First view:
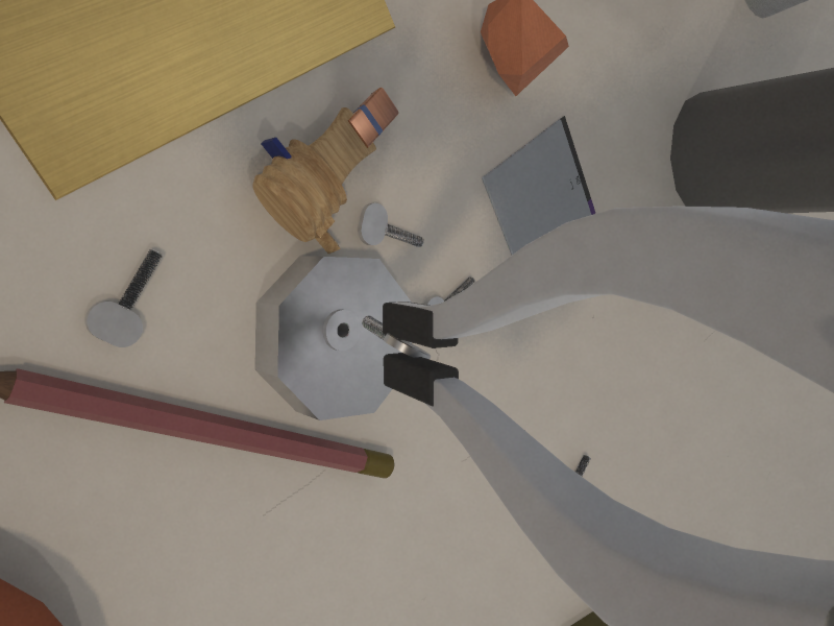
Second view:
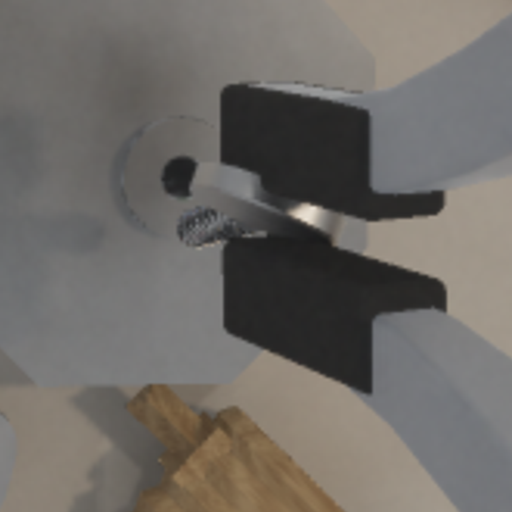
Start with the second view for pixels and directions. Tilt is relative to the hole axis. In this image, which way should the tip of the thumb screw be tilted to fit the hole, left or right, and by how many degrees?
Right, 5.4 degrees
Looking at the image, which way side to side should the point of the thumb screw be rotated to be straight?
Right
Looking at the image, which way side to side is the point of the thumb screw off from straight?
Left
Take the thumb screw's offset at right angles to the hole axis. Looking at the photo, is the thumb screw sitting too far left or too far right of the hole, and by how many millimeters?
Too far left, 1 mm
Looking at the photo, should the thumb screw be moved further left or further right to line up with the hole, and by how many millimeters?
Further right, 1 mm
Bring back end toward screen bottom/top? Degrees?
Toward screen bottom, 13.5°
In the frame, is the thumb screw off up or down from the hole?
down
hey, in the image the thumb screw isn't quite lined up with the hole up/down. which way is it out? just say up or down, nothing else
down
